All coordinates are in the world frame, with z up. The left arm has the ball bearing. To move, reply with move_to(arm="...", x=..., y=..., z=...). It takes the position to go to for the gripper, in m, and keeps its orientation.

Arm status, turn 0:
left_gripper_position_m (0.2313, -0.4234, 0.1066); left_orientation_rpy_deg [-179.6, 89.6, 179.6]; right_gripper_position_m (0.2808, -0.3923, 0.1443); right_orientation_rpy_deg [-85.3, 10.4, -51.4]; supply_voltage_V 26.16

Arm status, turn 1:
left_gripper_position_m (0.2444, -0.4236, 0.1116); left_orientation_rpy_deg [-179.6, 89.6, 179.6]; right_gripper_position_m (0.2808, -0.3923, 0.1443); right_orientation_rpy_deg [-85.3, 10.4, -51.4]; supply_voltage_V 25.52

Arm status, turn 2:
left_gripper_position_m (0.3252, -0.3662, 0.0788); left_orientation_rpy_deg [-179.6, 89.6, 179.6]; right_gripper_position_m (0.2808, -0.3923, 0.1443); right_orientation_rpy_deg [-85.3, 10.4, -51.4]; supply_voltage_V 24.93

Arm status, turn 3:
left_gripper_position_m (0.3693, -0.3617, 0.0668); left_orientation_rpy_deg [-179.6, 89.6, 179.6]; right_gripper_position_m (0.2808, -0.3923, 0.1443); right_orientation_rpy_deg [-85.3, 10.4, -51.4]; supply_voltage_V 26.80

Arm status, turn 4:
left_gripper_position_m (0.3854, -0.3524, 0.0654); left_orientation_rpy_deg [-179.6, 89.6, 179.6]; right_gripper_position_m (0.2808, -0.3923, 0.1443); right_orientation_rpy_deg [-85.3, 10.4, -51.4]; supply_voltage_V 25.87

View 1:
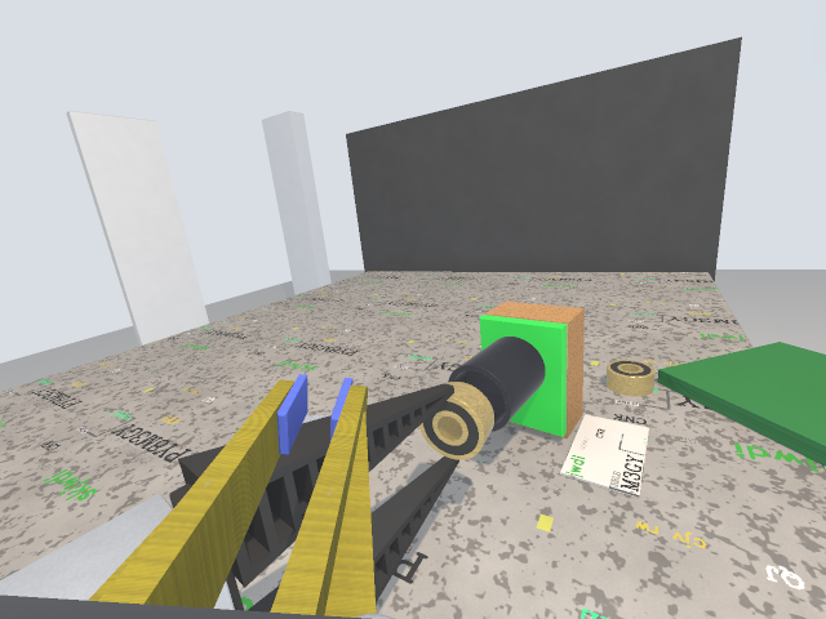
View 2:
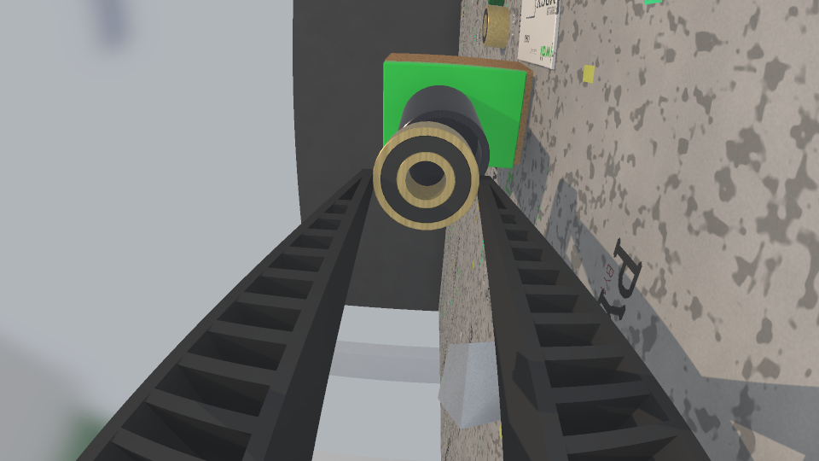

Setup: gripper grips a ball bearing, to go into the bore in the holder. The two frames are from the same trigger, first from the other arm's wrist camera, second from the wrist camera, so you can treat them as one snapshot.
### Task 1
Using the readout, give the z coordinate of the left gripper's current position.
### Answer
0.0654
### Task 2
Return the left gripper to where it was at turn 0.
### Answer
move_to(arm="left", x=0.2313, y=-0.4234, z=0.1066)
